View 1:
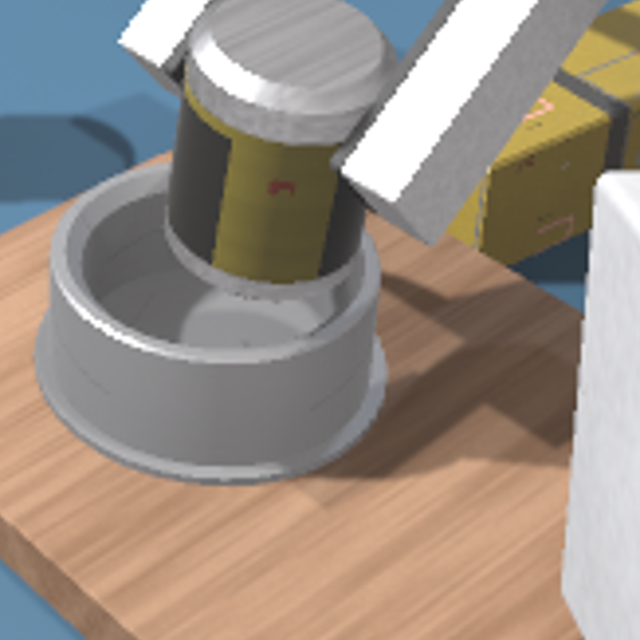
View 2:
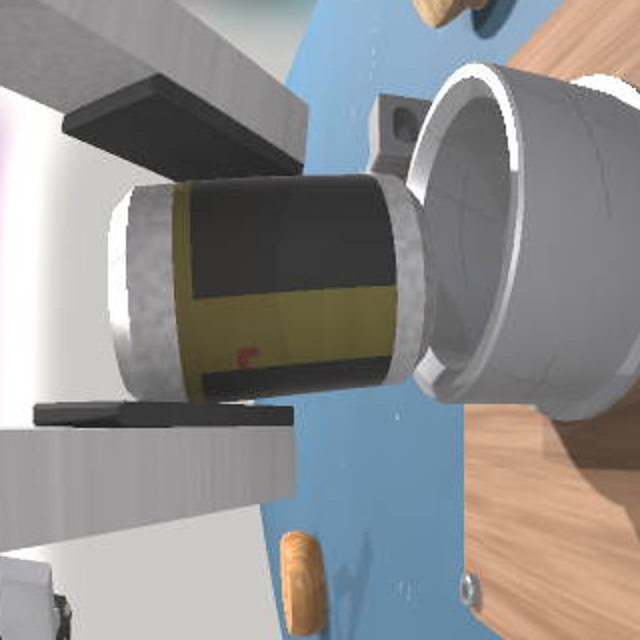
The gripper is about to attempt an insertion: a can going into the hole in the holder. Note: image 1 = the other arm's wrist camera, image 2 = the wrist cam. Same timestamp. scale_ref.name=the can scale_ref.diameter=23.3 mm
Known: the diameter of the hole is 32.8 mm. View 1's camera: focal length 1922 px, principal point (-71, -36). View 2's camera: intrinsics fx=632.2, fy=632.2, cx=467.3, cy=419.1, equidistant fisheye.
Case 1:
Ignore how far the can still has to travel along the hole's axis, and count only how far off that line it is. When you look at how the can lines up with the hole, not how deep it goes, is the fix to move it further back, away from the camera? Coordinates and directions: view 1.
Yes

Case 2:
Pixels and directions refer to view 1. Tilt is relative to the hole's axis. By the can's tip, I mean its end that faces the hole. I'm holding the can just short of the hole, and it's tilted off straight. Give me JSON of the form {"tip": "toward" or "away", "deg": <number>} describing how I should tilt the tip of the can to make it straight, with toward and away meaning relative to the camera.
{"tip": "toward", "deg": 4}

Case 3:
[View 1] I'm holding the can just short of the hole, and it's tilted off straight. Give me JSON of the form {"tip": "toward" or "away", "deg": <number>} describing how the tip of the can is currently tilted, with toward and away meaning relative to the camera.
{"tip": "away", "deg": 4}

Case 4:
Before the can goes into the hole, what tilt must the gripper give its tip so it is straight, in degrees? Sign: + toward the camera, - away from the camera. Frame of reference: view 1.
+4°

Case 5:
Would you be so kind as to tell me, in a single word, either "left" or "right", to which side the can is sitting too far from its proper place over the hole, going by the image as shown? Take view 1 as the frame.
right

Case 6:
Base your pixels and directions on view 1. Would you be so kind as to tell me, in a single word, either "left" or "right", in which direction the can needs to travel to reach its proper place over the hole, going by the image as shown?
left

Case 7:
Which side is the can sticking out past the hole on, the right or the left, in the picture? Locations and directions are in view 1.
right

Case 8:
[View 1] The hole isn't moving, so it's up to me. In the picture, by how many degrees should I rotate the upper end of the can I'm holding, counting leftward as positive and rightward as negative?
5°

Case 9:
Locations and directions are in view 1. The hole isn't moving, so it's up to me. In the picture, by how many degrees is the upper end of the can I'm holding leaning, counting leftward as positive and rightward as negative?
-5°
